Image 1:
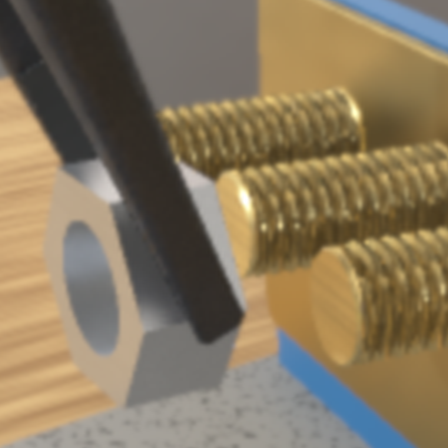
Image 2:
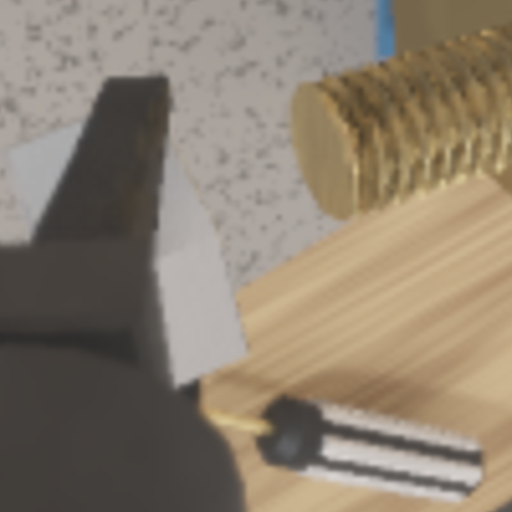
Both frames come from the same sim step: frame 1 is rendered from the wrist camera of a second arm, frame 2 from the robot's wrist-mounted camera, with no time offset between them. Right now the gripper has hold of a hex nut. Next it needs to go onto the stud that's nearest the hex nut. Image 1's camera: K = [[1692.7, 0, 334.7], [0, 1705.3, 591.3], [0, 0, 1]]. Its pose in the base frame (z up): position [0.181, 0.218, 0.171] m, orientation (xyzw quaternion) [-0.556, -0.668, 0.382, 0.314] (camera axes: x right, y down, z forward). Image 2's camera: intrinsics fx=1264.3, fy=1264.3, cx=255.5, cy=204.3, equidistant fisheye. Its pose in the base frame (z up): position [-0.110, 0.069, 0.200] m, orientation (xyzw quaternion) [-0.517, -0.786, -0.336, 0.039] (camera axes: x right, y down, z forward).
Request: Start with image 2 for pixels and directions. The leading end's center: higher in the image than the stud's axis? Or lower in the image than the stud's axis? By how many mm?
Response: 3.0 mm lower

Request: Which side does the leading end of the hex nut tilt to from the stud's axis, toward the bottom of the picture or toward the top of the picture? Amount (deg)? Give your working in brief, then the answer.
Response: Leading end at (183, 221)
10 mm back along its center line: (107, 252)
If it were straight, that would be at (105, 245)
The difference has a component of 7.4 px toward the bottom of the picture
At about 8.41 px/mm, that's 7.4 / 8.41 = 0.9 mm
Its back end leans asin(0.9 / 10) = 5° that way, so its leading end points toward the top of the picture
So: 5 degrees up

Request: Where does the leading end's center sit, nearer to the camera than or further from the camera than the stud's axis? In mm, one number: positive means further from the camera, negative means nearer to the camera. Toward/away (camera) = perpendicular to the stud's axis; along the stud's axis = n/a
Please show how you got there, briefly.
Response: Image 2: leading end at (183, 221), stud at (318, 153)
Image 1: leading end at (191, 267), stud at (333, 307)
Let g be the gap along the axis, d the offset away from image 2's camera, and s the offset downward in image 2
s ≈ 3.0 mm
In image 2 it looks 17.9 mm out along the axis: 0.94 g + 0.35 d = 17.9
In image 1 it looks -9.7 mm across the axis (down is positive): 0.98 d - 0.21 s = -9.7
Solving: g = 22.5 mm, d = -9.3 mm
So: -9.3

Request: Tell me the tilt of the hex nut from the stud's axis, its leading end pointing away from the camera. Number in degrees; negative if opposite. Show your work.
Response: If it were straight, the hex nut would be seen about 76° from end-on
It's seen about 80° from end-on
Its back end leans 80 - 76 = 4° further from the camera, so its leading end points nearer to the camera
So: -4
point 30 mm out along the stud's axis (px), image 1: (156, 338)
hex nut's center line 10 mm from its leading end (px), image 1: (132, 280)
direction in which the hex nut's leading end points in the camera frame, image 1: [0.86, -0.27, 0.44]
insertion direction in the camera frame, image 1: [0.91, -0.22, 0.36]
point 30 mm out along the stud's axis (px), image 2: (105, 220)
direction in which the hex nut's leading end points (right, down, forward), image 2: [0.90, -0.38, 0.23]
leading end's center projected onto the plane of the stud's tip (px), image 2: (350, 168)
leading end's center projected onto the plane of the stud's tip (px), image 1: (325, 246)
